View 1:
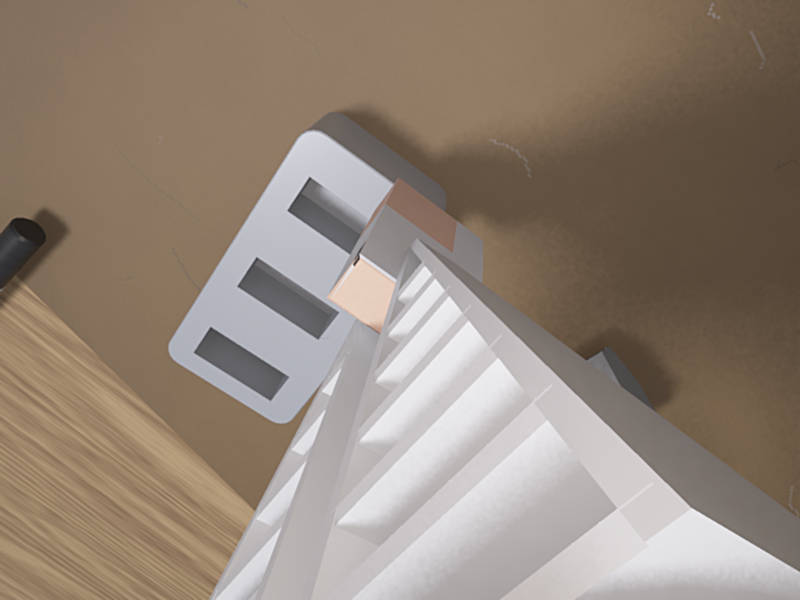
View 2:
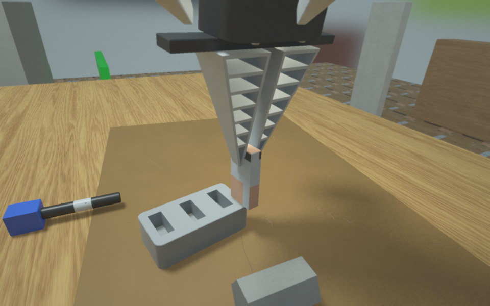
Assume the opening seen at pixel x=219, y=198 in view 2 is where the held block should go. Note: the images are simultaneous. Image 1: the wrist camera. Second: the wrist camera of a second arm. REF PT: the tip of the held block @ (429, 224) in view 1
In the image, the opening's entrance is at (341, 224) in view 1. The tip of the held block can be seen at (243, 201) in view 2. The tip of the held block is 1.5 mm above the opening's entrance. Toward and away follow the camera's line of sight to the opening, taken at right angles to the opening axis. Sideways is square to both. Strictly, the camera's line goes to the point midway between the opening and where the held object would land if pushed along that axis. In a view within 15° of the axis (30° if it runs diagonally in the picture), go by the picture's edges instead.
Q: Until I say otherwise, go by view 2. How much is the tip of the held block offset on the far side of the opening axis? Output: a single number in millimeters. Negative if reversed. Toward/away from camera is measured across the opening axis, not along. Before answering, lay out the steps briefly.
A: View 2: leading end at (243, 201), opening at (219, 198)
View 1: leading end at (429, 224), opening at (341, 224)
Let g be the gap along the axis, d the offset away from view 2's camera, and s the offset to the right in view 2
s ≈ 19.5 mm
In view 2 it looks -2.5 mm out along the axis: 0.8 g + 0.6 d - 0.03 s = -2.5
In view 1 it looks -9.7 mm out along the axis: 0.39 g - 0.61 d - 0.69 s = -9.7
Solving: g = 1.5 mm, d = -5.2 mm
So: -5.2
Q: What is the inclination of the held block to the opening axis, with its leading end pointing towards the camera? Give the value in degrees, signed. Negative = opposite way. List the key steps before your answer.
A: Leading end at (243, 201)
30 mm back along its center line: (245, 167)
If it were straight, that would be at (245, 168)
The difference has a component of 0.6 px away from the camera
At about 0.7 px/mm, that's 0.6 / 0.7 = 0.9 mm
Its back end leans asin(0.9 / 30) = 2° that way, so its leading end points towards the camera
So: 2
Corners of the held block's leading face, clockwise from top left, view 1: (399, 180), (479, 240), (457, 267), (378, 209)
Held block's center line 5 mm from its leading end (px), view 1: (427, 232)
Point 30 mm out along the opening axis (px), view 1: (310, 279)
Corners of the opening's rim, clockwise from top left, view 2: (206, 193), (216, 189), (233, 203), (222, 208)
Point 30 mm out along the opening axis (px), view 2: (219, 166)
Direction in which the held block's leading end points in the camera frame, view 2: [-0.03, 0.90, 0.44]
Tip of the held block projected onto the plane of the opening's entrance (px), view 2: (243, 202)
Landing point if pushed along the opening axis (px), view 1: (429, 222)
